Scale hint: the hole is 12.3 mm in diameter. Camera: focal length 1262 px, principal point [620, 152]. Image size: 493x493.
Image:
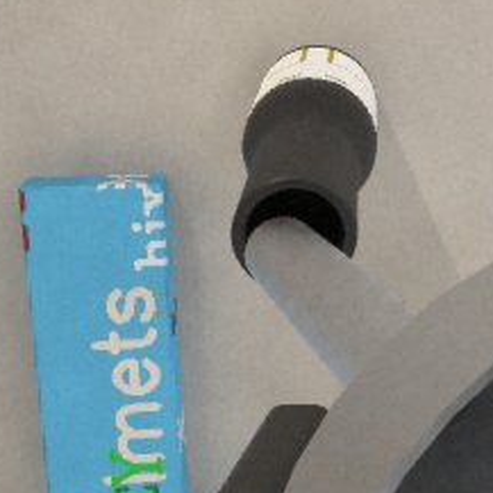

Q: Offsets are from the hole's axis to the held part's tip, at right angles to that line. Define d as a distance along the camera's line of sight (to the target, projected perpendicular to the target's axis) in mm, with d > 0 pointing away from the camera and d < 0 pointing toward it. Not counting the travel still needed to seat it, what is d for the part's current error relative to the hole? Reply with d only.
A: 1.8

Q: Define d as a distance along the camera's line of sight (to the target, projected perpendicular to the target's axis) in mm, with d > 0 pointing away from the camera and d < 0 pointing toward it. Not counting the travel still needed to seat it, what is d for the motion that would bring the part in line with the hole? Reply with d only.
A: -1.8

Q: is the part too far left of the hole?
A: yes

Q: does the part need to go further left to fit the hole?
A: no

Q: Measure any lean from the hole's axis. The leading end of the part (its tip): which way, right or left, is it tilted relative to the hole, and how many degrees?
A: Left, 20°

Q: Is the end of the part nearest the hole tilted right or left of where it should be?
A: left
